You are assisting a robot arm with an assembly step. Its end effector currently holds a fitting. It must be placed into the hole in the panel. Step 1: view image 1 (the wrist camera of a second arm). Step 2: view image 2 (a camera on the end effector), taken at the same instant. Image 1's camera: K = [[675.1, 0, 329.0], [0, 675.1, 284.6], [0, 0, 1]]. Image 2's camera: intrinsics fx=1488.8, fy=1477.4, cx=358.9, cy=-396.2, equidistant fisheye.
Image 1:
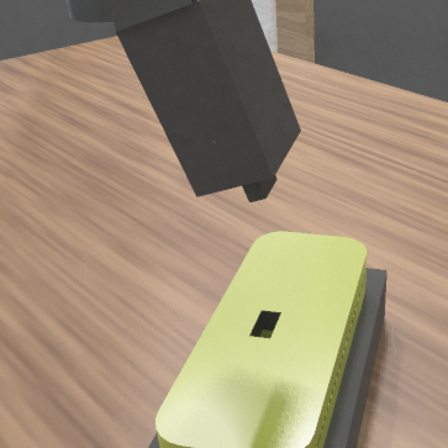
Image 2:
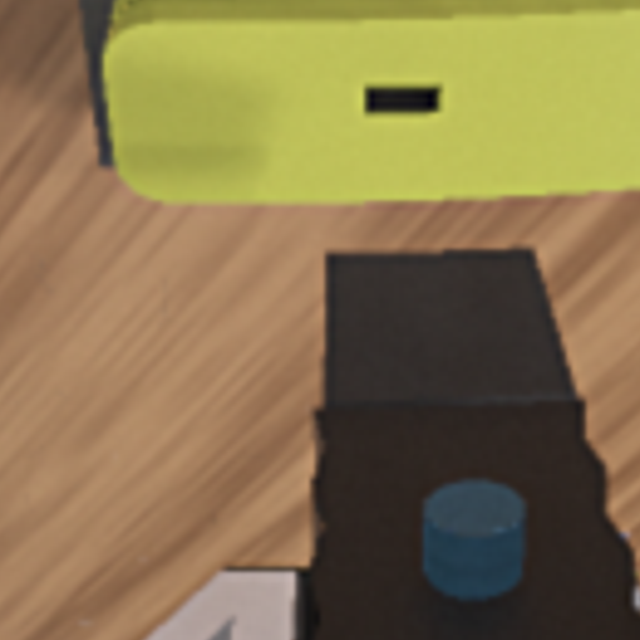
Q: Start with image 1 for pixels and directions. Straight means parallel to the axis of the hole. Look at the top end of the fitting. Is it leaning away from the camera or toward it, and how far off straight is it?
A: Away from the camera, 5 degrees
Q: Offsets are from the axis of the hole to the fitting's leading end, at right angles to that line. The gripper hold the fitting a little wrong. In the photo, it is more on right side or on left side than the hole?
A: Right side
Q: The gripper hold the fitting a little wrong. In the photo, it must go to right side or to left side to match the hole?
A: Left side
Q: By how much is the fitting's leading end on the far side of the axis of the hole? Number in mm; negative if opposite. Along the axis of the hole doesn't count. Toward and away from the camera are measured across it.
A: 0
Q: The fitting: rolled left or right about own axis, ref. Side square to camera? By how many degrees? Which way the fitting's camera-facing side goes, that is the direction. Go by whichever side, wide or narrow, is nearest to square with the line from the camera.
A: Left, 25 degrees
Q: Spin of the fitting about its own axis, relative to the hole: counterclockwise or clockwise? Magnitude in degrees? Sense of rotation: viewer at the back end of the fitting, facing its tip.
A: 0 degrees
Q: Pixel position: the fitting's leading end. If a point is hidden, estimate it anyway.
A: (263, 191)
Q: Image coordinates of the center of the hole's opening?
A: (265, 324)
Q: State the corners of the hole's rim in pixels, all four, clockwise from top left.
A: (261, 310), (281, 312), (270, 338), (249, 336)
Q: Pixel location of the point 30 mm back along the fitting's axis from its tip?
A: (186, 12)
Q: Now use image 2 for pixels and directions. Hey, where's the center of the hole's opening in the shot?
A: (403, 100)
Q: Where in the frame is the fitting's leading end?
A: (426, 289)
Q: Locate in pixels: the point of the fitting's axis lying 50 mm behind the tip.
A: (469, 618)
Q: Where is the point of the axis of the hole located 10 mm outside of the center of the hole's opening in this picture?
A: (408, 159)
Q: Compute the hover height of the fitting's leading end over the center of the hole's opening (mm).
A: 28 mm
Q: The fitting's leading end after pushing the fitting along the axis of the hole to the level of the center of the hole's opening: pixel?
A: (408, 108)
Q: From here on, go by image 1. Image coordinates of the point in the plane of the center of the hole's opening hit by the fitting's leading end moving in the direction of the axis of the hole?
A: (272, 322)
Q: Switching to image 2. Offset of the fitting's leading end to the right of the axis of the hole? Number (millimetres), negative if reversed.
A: 1
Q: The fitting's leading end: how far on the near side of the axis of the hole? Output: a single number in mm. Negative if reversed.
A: -1
